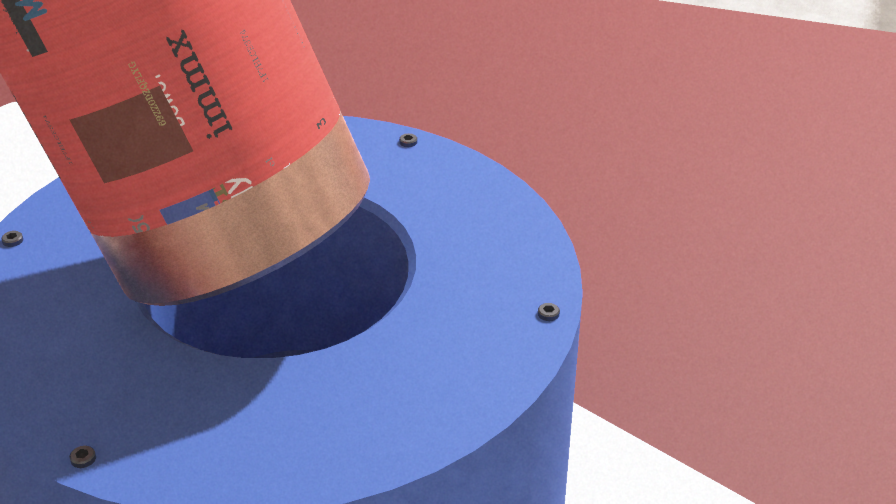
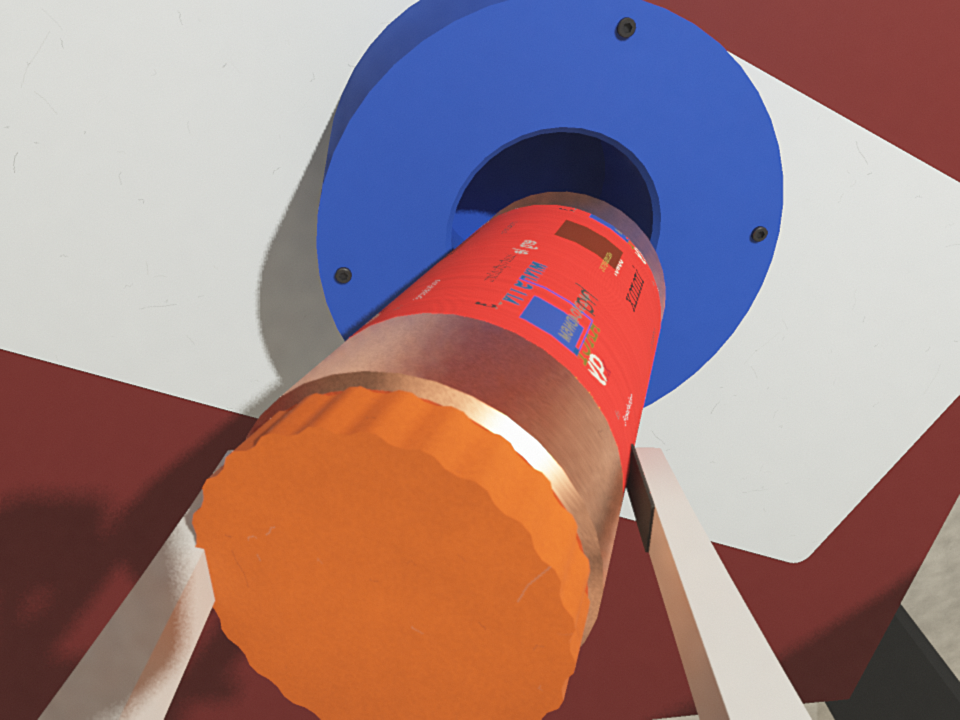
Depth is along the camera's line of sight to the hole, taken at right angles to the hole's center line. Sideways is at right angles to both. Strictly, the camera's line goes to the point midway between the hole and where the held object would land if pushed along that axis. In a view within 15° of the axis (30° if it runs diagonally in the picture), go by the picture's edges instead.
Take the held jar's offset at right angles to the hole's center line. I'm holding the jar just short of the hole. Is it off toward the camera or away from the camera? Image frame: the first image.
It's off toward the camera.

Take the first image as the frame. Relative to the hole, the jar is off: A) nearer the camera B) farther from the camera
A

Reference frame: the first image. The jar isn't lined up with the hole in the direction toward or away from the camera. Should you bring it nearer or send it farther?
Farther

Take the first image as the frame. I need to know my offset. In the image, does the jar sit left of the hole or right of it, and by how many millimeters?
Left of it, 5.4 mm

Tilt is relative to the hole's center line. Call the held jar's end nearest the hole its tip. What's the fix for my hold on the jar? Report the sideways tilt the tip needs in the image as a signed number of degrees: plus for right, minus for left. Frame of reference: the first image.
-19°

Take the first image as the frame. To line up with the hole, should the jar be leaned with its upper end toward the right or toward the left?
Its upper end should be leaned toward the right.

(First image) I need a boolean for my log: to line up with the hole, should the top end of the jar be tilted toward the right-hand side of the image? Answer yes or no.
yes

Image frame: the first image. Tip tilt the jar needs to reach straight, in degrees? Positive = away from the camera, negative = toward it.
+17°
